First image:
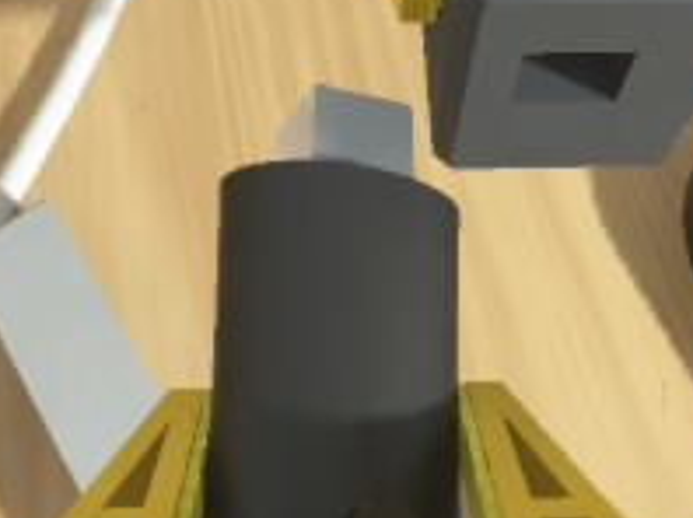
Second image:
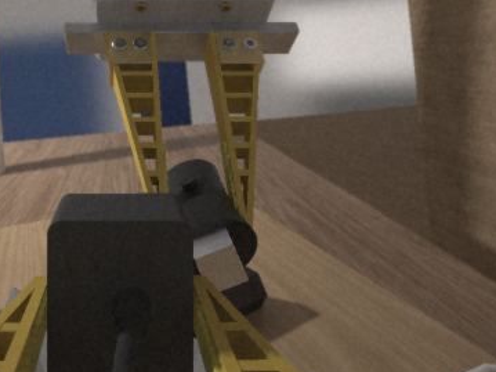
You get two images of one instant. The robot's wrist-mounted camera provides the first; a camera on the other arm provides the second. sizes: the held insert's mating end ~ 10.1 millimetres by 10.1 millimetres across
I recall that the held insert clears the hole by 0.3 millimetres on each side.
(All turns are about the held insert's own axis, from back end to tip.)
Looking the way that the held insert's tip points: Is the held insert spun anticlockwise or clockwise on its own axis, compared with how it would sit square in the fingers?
clockwise
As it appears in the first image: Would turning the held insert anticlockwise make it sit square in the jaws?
yes
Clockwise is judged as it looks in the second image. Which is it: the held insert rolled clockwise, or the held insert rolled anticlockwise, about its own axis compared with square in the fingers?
anticlockwise
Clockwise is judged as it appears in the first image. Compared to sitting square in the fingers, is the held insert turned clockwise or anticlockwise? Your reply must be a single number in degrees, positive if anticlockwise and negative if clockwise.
-23.5
